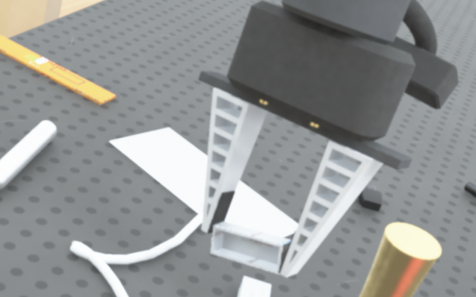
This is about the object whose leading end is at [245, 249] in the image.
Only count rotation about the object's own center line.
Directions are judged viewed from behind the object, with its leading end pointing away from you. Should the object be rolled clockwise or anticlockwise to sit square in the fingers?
anticlockwise
